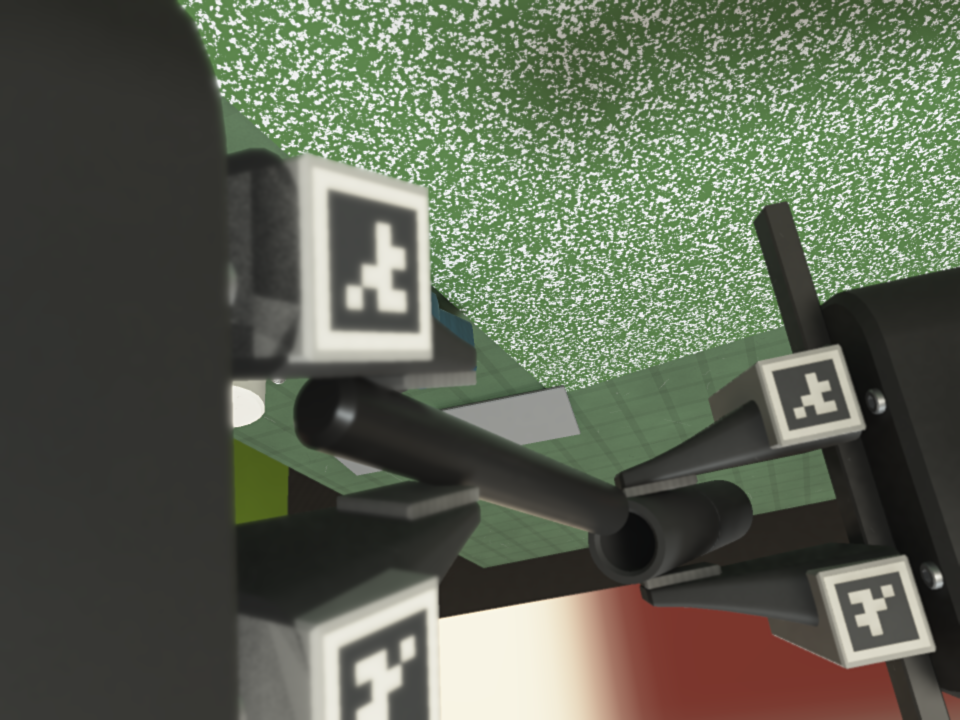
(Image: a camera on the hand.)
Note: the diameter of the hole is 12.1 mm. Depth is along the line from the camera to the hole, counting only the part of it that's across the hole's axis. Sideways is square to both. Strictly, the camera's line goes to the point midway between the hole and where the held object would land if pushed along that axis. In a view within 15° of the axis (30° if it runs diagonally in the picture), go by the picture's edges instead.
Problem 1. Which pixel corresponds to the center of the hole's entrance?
[625, 541]
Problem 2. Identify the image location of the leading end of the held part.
[607, 510]
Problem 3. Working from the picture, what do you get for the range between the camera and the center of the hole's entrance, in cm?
16.1 cm
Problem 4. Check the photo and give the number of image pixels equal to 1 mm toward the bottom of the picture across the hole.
5.1
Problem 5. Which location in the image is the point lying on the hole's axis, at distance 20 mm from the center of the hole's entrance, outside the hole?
[580, 556]
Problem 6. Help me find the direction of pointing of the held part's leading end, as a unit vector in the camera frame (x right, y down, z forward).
[0.55, 0.31, 0.78]
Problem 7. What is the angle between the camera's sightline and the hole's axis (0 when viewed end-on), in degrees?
25 deg
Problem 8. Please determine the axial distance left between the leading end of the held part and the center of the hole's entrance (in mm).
1 mm
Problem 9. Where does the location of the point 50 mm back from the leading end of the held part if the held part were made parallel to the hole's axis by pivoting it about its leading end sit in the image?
[466, 542]
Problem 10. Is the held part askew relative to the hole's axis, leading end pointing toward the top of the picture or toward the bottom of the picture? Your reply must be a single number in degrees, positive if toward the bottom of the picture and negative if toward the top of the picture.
13
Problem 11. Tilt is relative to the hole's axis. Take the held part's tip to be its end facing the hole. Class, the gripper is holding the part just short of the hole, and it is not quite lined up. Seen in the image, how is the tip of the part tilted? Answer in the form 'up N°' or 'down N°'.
down 13°
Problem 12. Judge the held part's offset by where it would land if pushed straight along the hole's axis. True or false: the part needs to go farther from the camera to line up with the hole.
False
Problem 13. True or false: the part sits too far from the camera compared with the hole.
True
